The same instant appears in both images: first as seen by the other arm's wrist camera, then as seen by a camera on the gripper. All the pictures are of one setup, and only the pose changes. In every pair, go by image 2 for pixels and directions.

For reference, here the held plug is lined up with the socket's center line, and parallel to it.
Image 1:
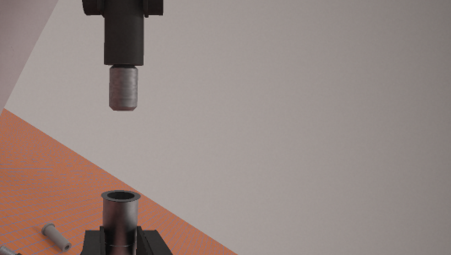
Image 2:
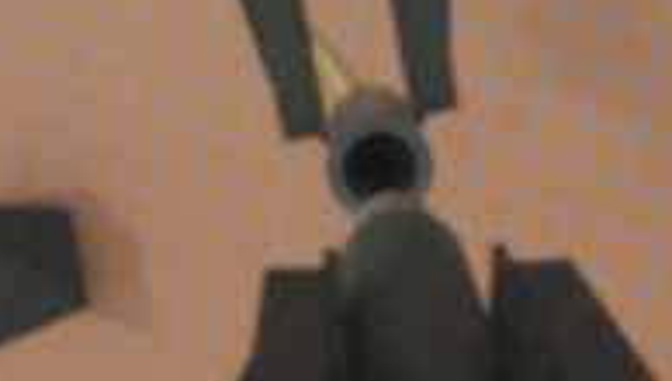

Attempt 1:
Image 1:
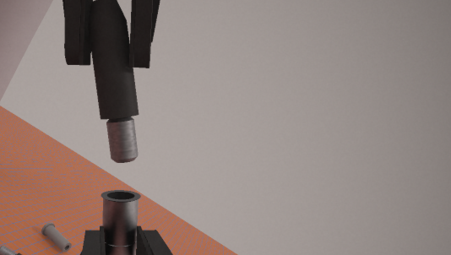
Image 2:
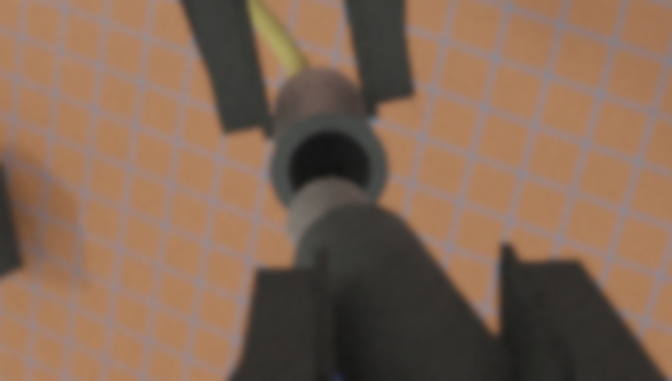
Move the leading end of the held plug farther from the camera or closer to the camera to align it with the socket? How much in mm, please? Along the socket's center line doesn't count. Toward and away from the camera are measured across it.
1 mm closer
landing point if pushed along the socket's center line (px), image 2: (321, 183)

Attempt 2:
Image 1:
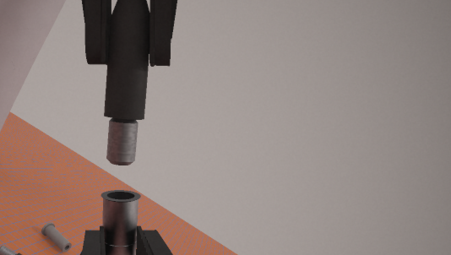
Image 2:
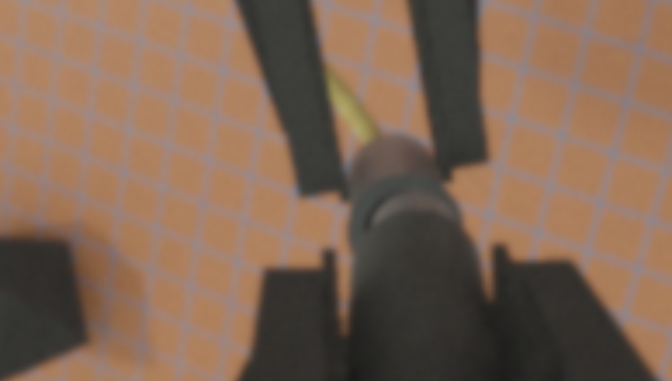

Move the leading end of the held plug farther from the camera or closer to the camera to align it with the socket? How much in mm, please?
3 mm farther
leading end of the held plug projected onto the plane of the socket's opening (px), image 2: (406, 202)

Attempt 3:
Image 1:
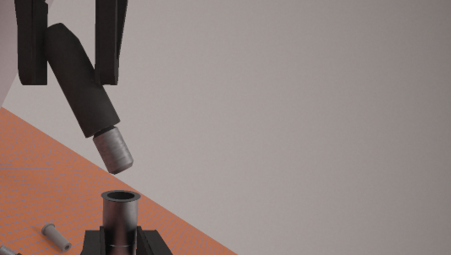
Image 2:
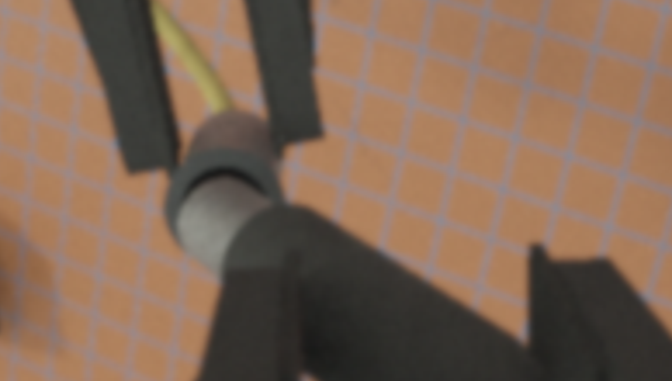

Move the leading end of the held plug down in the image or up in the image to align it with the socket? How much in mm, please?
1 mm down
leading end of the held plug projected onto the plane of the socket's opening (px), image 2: (218, 195)
